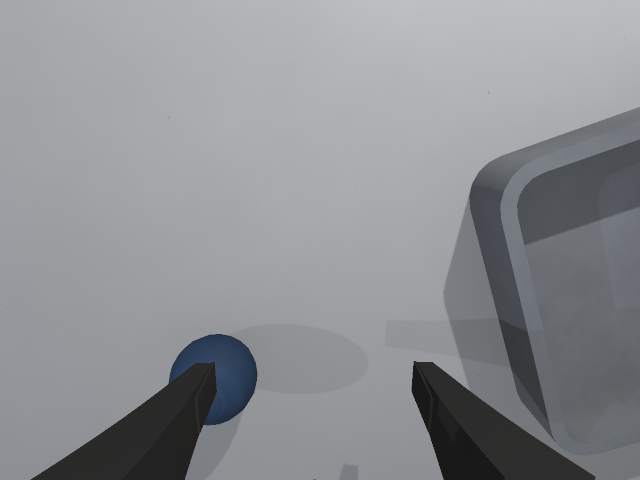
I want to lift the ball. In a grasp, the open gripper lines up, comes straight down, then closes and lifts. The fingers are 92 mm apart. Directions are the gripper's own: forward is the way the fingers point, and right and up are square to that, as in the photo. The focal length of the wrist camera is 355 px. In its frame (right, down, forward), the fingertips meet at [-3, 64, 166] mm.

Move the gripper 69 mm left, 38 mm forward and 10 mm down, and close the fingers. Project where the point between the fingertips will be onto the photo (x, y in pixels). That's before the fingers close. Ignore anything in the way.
[194, 352]

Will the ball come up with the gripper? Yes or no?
Yes
